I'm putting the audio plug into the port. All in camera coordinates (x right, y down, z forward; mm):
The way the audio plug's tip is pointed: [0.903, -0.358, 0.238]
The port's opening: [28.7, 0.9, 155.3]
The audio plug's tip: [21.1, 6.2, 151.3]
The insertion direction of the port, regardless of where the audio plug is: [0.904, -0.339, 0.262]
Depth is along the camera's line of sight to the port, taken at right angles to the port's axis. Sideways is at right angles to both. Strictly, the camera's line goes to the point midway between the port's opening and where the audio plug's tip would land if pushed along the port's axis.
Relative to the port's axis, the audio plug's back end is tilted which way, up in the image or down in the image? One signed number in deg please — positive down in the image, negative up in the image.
0.9

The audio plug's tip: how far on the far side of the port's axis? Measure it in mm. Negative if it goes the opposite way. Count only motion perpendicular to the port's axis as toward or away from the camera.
-1.3

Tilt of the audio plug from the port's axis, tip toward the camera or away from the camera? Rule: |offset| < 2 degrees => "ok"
ok

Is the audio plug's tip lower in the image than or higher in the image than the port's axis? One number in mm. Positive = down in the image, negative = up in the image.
2.3
